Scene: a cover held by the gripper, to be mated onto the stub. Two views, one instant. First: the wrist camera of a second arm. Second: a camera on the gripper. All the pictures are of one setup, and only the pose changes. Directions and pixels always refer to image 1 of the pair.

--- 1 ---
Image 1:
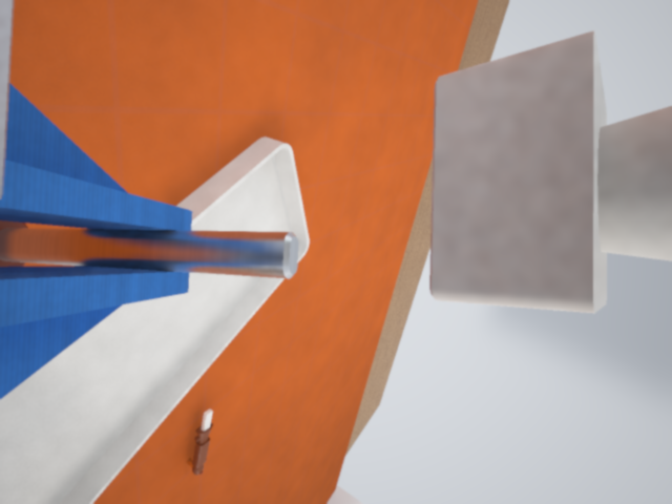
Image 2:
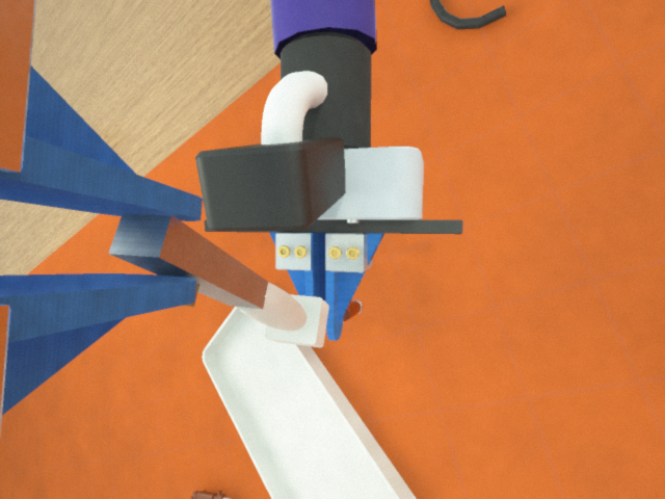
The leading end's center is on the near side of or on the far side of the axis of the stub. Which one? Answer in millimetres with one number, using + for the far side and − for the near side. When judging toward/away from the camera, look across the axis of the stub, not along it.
-6.3
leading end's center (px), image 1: (464, 201)
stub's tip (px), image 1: (294, 255)
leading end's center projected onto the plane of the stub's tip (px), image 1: (269, 204)

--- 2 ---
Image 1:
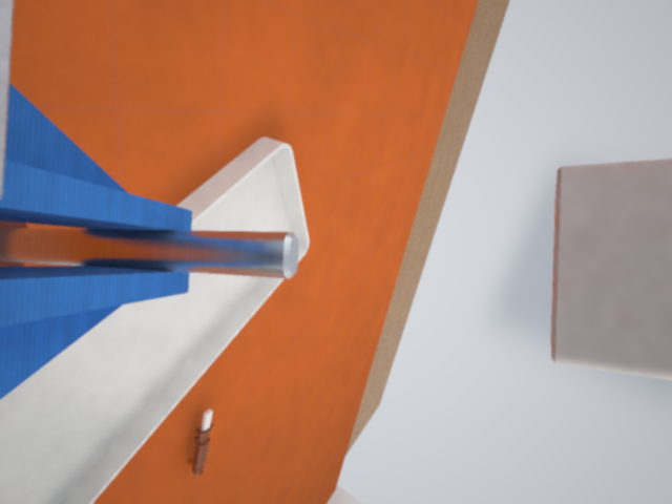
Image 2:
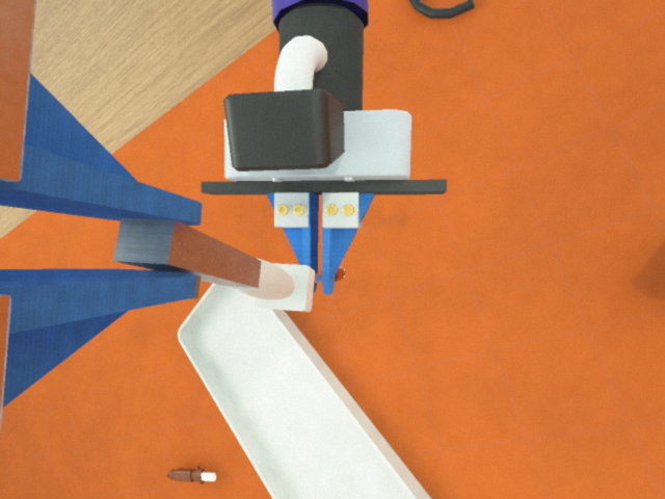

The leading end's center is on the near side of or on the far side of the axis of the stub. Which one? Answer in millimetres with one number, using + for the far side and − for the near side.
2.0
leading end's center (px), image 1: (553, 265)
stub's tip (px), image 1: (294, 255)
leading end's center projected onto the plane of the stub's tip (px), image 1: (300, 256)

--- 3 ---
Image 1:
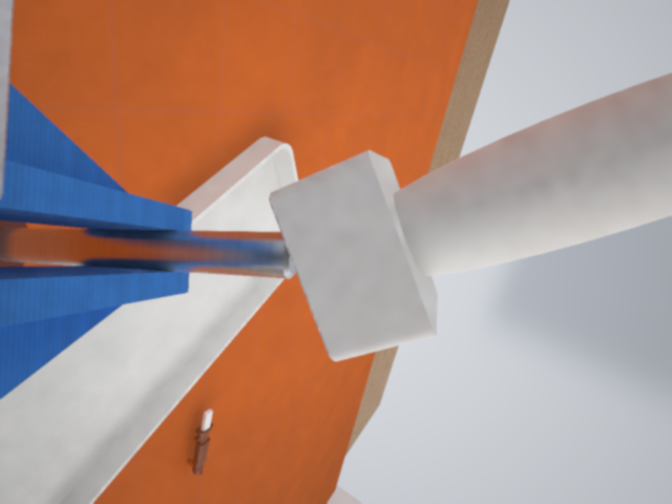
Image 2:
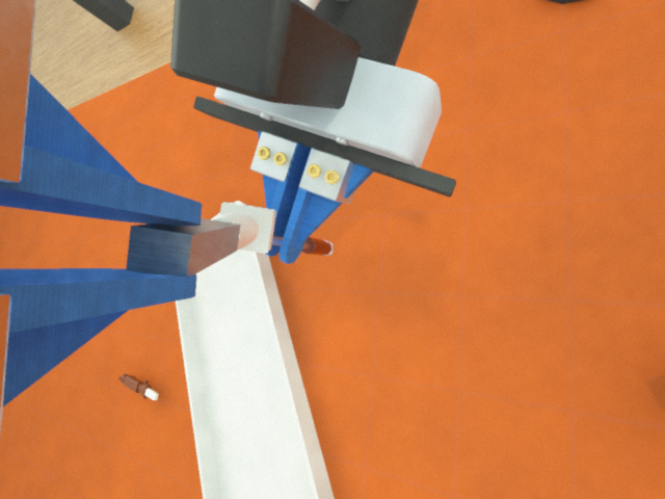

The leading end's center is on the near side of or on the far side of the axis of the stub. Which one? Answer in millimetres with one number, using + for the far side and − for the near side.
-3.4
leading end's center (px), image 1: (322, 265)
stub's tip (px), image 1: (294, 255)
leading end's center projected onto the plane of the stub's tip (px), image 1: (280, 263)

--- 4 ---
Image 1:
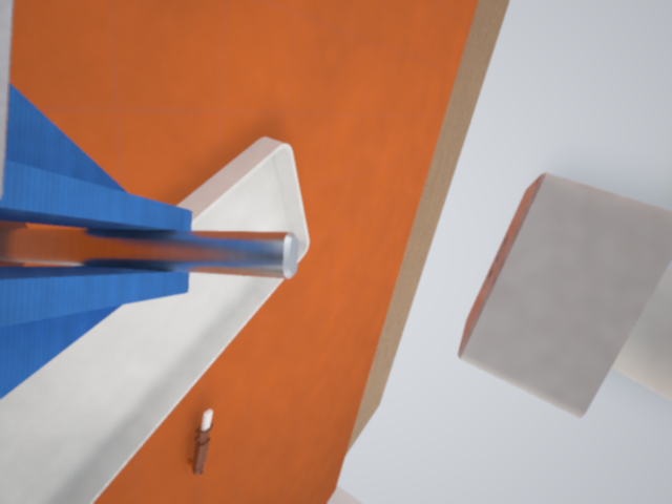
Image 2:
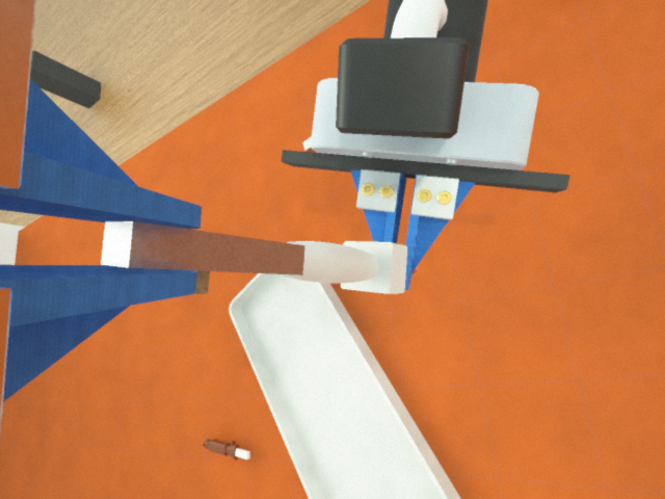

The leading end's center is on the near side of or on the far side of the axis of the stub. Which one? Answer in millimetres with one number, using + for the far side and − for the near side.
-1.2
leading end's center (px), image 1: (495, 262)
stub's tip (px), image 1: (294, 255)
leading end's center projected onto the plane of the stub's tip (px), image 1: (289, 254)
